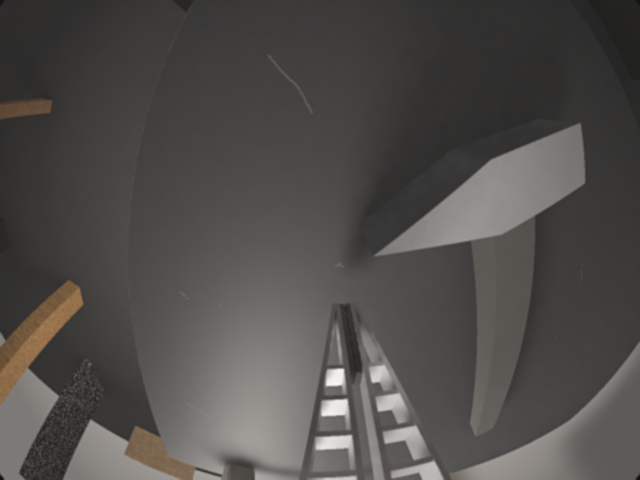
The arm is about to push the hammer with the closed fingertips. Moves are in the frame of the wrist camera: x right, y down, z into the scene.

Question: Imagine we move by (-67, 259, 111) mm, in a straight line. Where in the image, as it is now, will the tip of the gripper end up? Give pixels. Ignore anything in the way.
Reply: (272, 473)

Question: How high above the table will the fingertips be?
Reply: 9 mm

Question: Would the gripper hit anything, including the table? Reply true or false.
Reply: false

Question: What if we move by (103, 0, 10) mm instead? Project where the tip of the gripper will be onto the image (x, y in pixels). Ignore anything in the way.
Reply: (527, 288)
